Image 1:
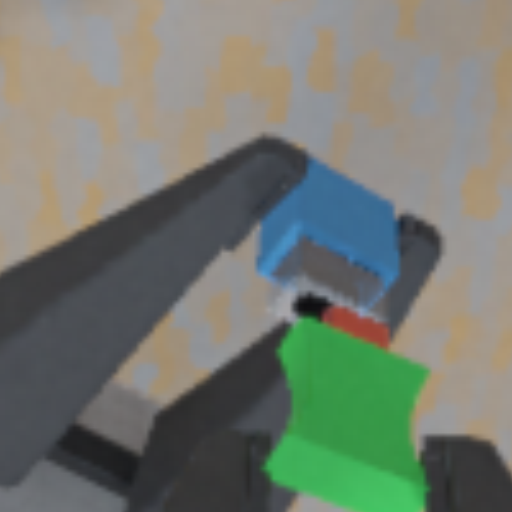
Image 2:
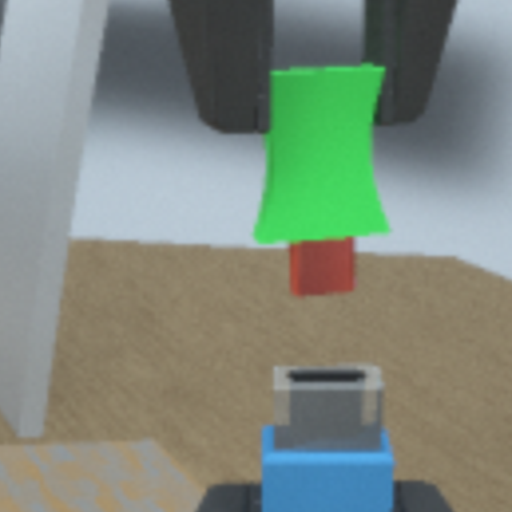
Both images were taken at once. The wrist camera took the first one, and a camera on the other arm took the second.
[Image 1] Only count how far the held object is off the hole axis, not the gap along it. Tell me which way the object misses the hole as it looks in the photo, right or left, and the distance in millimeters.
Right, 4 millimeters

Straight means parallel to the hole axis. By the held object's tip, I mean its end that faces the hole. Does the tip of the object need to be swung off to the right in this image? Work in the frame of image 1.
No.

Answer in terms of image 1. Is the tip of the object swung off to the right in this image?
Yes.

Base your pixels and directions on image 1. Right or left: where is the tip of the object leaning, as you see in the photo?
right

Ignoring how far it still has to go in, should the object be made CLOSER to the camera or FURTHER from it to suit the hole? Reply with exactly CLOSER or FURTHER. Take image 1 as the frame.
FURTHER

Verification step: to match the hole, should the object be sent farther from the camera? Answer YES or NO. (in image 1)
YES

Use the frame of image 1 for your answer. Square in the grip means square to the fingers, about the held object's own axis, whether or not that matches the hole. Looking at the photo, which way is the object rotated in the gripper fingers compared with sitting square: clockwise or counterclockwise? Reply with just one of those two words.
clockwise

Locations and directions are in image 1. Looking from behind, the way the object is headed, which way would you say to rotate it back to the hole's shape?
Clockwise.

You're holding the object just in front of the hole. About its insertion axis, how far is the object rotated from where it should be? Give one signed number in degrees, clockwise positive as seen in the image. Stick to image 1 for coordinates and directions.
-8°
